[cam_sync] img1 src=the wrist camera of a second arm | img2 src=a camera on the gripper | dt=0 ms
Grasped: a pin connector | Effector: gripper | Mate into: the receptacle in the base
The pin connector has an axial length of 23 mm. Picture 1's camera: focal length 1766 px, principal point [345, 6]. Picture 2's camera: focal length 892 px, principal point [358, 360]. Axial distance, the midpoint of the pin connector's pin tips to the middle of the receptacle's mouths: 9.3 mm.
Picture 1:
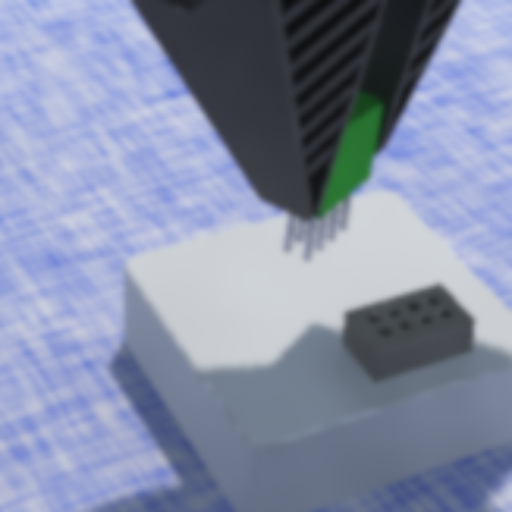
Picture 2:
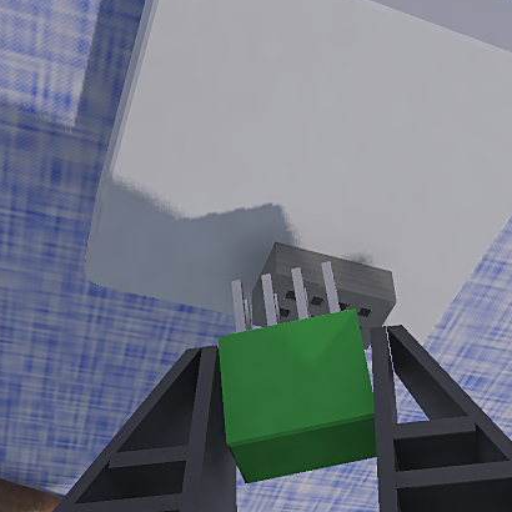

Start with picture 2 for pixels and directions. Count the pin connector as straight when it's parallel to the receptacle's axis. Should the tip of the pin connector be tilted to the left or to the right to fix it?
The tip should be tilted to the right.
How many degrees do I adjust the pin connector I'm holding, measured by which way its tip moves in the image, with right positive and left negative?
4°
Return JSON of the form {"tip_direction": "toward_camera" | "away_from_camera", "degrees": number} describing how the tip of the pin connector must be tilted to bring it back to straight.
{"tip_direction": "away_from_camera", "degrees": 3}
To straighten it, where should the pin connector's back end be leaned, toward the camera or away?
It should be leaned toward the camera.
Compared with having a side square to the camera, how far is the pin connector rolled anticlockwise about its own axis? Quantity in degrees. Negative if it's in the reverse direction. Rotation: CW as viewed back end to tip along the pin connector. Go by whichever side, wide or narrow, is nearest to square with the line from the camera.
+5
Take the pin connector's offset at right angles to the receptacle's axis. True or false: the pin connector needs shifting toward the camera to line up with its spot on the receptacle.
False
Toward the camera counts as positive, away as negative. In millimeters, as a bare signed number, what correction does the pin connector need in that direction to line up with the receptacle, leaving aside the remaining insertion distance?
-15
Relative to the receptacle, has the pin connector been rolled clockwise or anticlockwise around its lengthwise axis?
Anticlockwise
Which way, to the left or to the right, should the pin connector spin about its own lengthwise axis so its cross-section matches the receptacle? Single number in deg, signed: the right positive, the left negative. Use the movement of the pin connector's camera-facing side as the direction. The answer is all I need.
+31
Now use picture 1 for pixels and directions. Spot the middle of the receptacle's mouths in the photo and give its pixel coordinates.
[409, 315]
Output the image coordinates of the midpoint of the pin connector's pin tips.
[315, 240]
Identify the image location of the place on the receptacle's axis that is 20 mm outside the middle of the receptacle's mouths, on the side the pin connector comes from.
[418, 206]
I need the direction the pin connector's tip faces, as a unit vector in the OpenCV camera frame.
[-0.13, 0.89, 0.44]
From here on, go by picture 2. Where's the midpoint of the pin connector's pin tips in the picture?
[284, 284]
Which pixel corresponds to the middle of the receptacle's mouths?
[324, 313]
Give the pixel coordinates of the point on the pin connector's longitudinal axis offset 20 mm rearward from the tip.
[305, 425]
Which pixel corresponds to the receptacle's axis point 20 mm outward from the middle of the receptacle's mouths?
[334, 432]
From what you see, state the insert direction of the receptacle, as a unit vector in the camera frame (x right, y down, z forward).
[-0.09, -0.75, 0.65]
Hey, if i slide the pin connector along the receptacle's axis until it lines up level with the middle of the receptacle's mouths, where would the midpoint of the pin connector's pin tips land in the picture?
[282, 231]
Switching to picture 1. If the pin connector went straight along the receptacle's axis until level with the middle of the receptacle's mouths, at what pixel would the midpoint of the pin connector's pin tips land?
[313, 289]
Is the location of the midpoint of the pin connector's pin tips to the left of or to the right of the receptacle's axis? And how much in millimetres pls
Left, 15 mm
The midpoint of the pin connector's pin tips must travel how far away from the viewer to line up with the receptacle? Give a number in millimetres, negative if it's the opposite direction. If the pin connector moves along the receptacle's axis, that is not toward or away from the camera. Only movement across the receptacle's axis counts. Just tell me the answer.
-5
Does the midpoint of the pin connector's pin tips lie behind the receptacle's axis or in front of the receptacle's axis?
Behind
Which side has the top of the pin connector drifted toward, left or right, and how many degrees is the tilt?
Right, 5°
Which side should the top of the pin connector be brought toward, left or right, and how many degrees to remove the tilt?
Left, 5°
